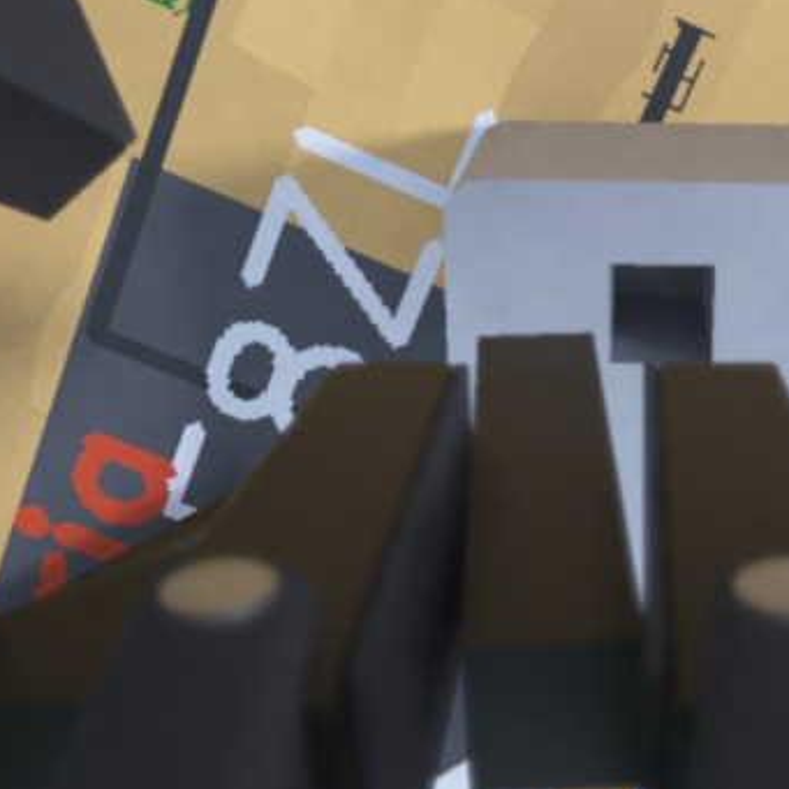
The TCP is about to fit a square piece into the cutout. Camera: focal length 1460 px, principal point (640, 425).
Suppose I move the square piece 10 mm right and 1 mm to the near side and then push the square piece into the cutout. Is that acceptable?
No. Swing the square piece's rear end 5° left, pivoting on its tip. Then make that move, and slide it straight in.

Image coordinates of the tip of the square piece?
(537, 387)

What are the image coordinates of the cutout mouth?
(661, 315)

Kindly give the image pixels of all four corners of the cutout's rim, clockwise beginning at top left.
(610, 264), (715, 265), (711, 364), (609, 363)

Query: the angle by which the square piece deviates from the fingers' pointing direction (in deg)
5°

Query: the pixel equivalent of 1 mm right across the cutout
11.0

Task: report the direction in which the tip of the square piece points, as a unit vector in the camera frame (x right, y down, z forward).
[-0.09, -0.38, 0.92]

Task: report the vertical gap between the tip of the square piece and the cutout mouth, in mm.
18 mm

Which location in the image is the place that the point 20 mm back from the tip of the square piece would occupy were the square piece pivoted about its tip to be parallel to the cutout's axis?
(517, 493)

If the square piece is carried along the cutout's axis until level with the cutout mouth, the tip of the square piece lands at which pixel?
(550, 318)

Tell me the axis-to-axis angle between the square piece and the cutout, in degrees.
5°
